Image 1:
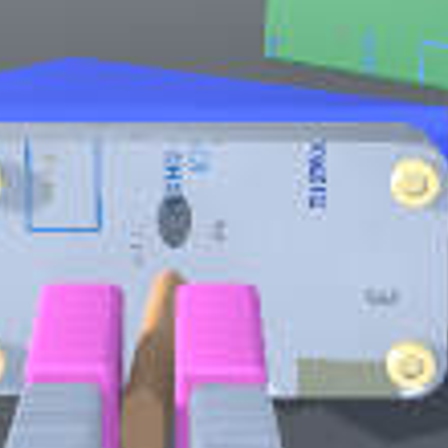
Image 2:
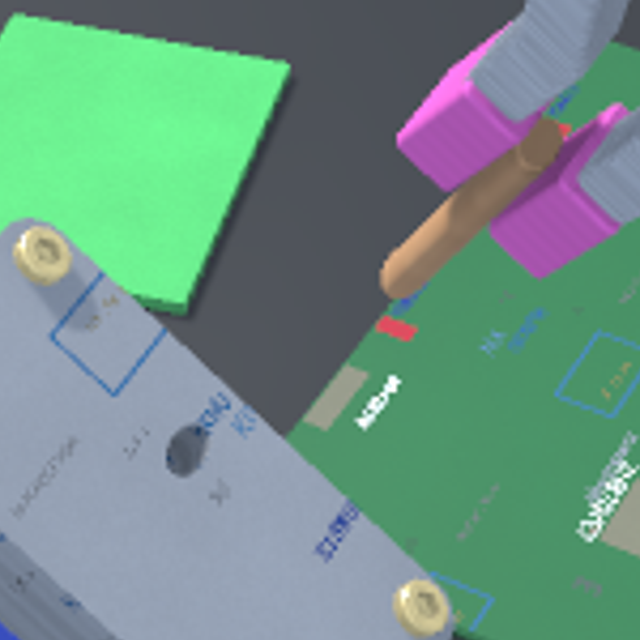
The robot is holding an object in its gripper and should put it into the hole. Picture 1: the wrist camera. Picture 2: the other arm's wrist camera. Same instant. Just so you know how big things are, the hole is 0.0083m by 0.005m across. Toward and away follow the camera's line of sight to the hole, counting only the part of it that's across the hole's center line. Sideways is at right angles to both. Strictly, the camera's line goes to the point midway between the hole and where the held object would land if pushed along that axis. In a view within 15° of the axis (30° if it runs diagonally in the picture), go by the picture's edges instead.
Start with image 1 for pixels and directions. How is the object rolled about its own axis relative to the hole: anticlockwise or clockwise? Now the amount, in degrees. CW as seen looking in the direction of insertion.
0°
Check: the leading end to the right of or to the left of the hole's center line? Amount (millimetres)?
0.2 mm left
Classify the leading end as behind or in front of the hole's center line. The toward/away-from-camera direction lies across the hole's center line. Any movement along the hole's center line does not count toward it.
In front
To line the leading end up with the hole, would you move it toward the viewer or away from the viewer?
Away
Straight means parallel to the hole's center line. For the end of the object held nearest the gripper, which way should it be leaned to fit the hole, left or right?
right
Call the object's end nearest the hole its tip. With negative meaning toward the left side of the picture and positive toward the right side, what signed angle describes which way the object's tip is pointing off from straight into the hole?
+5°
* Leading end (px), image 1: (171, 302)
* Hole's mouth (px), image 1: (174, 220)
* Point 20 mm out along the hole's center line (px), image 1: (173, 266)
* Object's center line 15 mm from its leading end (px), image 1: (157, 362)
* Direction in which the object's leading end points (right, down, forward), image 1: [0.10, -0.15, 0.98]
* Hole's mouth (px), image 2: (188, 450)
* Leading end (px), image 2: (402, 274)
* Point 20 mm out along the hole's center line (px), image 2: (277, 381)
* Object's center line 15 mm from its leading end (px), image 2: (471, 208)
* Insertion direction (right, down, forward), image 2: [-0.54, 0.46, 0.71]
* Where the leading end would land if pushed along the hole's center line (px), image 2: (202, 430)
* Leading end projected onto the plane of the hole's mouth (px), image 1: (174, 195)
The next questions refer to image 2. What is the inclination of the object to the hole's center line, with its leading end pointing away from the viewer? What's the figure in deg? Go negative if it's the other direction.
+4
